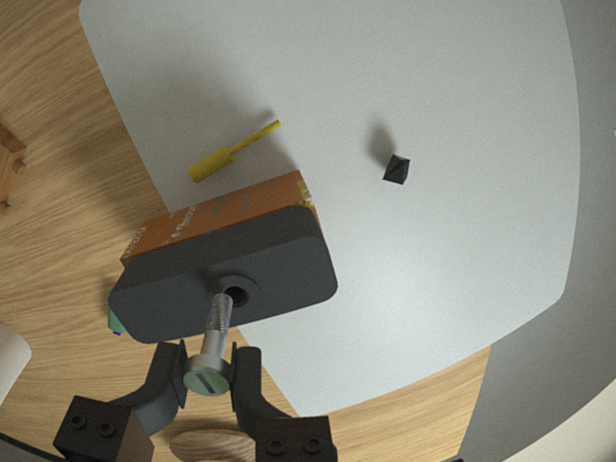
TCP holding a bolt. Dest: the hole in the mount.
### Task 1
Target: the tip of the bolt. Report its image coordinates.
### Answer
[222, 300]
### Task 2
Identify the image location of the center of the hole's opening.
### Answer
[234, 296]
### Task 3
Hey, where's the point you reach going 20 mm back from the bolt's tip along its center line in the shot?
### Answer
[215, 335]
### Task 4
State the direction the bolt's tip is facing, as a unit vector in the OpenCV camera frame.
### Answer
[0.02, -0.34, 0.94]
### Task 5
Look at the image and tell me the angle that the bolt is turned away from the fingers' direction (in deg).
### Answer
2
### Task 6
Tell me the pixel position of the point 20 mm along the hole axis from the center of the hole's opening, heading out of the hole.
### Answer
[232, 331]
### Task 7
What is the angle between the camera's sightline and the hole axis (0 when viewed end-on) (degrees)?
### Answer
39
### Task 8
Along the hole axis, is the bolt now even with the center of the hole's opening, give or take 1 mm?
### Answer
no
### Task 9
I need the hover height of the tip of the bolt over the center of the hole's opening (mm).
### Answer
3.6
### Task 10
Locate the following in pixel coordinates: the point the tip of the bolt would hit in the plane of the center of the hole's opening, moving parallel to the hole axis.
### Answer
[223, 295]
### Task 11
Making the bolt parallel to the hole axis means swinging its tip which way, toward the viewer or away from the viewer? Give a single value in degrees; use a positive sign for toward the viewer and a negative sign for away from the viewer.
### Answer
1
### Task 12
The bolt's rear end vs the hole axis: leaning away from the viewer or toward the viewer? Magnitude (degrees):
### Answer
1° toward
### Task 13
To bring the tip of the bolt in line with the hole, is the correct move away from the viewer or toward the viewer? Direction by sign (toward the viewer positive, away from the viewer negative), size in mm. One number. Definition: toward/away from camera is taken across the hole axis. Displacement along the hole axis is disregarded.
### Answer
-0.3
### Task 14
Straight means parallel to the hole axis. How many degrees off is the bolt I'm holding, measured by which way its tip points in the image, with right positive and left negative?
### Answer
3°
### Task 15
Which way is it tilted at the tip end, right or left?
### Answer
right
